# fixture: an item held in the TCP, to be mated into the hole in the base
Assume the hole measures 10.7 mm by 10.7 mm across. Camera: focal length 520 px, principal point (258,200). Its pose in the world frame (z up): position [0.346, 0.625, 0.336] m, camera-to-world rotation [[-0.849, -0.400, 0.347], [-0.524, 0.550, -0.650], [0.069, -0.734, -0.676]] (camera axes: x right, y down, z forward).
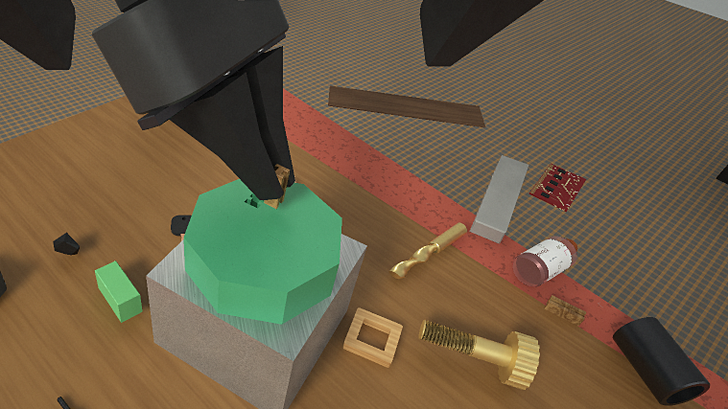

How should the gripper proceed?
Tilt the item's tail end 3° to the left, pivoting on its bottom. Move the item 12.4 mm to the left and 6.5 mm away from the viewer. Then slide it straight in.
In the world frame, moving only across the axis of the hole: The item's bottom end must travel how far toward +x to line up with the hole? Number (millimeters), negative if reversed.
14.0
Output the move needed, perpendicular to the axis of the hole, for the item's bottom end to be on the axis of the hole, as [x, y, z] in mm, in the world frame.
[14.0, -0.2, 0.0]
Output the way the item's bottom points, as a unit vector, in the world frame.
[0.05, 0.00, -1.00]
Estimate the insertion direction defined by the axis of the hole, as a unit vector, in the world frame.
[0.00, 0.00, -1.00]
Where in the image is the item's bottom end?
(273,202)
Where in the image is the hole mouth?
(255,200)
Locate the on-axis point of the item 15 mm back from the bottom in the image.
(276,185)
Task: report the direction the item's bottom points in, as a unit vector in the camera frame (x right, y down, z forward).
[-0.11, 0.71, 0.69]
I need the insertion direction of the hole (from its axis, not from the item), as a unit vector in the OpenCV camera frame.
[-0.07, 0.73, 0.68]
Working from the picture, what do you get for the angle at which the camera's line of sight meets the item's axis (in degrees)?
46°
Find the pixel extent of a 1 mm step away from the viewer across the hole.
1.0
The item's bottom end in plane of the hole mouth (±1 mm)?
No
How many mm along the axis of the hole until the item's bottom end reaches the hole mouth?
6.3 mm
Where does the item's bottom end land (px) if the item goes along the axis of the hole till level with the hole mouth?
(272,209)
